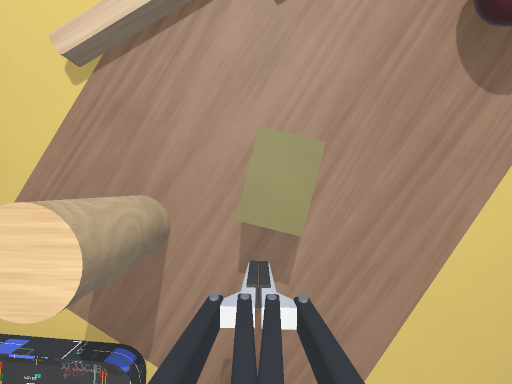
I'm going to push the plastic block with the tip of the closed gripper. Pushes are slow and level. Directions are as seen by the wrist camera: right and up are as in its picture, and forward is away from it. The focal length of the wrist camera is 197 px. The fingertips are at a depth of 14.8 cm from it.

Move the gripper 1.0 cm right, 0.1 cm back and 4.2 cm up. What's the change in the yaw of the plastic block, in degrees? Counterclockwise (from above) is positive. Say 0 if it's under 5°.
0

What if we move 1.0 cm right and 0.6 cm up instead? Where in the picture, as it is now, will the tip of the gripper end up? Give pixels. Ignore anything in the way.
[272, 260]

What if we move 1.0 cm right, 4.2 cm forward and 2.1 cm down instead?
[268, 274]
